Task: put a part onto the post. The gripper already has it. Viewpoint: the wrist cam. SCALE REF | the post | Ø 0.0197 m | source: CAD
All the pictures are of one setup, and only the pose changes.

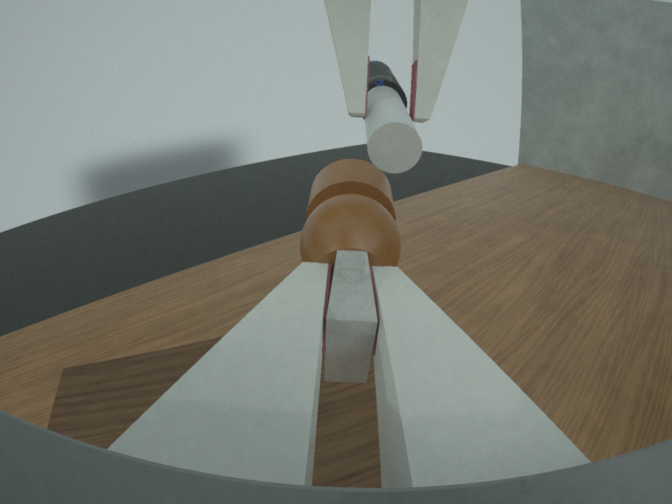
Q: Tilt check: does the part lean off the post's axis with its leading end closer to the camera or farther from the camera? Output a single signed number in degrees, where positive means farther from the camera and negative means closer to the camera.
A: -1
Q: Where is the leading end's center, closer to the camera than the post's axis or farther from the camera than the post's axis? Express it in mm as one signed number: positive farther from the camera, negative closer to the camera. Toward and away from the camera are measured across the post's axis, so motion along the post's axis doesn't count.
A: 14.8
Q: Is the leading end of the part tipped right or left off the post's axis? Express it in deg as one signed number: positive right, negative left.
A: 0
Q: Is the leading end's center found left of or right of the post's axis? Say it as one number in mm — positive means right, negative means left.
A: -17.5

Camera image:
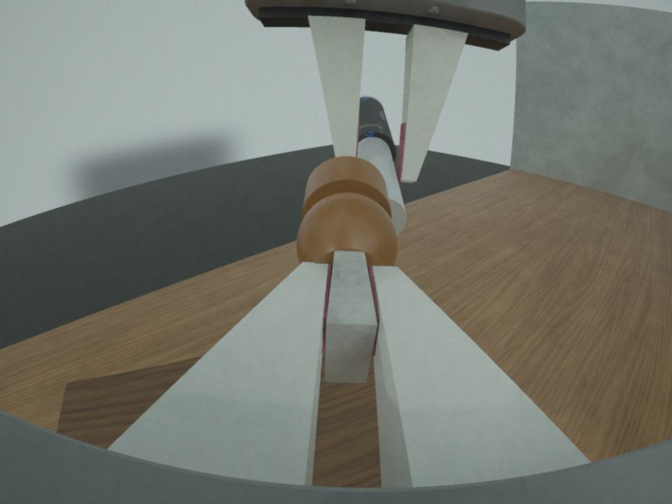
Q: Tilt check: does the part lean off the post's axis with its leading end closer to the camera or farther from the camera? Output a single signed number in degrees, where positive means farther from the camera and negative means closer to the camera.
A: -2
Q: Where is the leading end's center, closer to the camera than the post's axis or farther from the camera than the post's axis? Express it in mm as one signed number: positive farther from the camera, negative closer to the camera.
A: -13.3
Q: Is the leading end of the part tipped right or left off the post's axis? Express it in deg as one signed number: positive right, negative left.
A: -1
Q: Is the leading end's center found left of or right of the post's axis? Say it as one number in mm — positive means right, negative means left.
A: -12.3

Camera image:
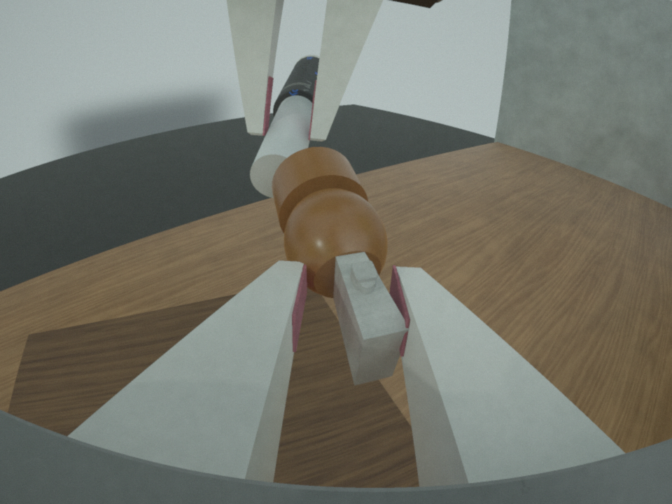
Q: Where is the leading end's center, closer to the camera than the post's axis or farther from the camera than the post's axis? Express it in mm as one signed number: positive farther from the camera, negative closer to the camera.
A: -6.9
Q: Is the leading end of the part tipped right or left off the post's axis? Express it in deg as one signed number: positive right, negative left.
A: -17
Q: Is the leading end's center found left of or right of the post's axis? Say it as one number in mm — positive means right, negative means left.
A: 13.9

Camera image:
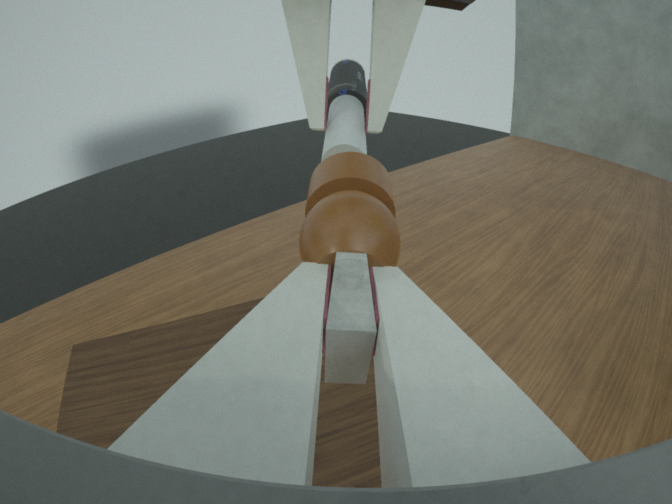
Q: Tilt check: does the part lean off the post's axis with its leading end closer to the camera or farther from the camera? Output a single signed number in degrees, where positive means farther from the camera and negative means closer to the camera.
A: 0
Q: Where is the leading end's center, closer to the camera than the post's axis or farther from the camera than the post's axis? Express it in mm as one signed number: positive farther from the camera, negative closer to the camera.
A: -4.6
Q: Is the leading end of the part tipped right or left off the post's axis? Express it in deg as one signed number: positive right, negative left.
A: 0
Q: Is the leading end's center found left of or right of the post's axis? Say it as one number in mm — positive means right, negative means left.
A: 2.6

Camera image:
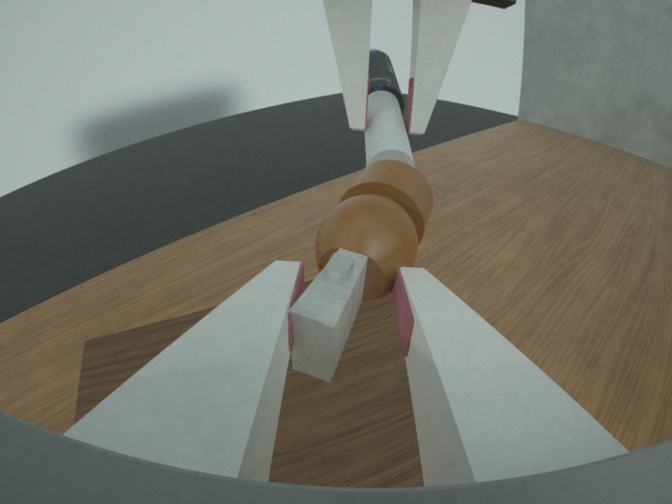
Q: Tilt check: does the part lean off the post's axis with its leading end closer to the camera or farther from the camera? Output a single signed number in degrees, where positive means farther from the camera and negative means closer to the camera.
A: 9
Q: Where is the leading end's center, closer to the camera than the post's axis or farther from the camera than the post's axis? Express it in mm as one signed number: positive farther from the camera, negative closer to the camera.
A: -1.9
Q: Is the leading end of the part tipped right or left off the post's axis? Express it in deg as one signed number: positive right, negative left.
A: 18
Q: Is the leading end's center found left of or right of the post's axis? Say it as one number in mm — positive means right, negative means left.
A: -0.5

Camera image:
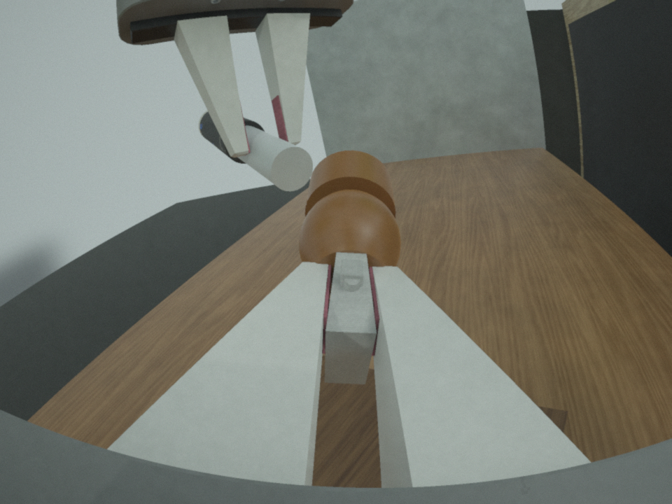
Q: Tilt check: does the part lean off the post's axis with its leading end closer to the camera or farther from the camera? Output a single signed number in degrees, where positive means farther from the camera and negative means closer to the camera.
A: 20
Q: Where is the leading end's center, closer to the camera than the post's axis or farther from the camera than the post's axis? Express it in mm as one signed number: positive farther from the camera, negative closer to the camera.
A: 5.5
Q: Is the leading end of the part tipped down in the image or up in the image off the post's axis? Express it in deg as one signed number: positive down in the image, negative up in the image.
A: -29
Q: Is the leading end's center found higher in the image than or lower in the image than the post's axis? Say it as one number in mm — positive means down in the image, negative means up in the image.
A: -5.5

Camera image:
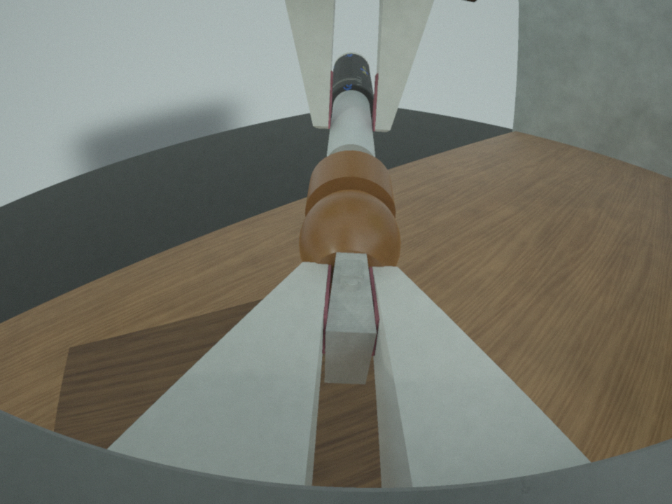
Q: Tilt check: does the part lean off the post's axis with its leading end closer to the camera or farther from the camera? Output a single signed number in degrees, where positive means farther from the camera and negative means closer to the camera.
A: 0
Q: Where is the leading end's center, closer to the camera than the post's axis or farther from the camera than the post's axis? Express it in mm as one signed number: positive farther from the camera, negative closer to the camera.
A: 0.0
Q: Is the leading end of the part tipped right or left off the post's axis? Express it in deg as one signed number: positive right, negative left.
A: 0
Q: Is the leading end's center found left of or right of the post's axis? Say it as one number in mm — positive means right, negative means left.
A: 0.0

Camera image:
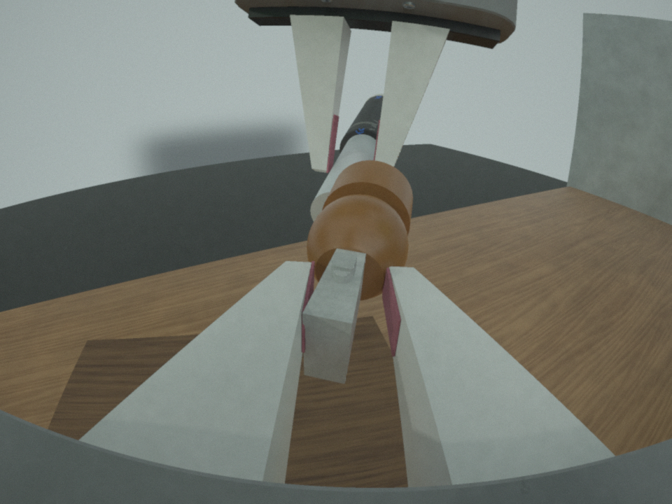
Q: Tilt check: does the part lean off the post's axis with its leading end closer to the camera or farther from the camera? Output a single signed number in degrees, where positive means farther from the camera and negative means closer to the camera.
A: 0
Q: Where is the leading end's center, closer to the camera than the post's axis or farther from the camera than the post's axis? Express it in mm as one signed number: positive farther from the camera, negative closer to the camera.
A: -14.1
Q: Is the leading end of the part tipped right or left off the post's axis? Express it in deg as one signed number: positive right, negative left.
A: 0
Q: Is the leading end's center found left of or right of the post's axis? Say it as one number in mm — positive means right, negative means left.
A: 11.0
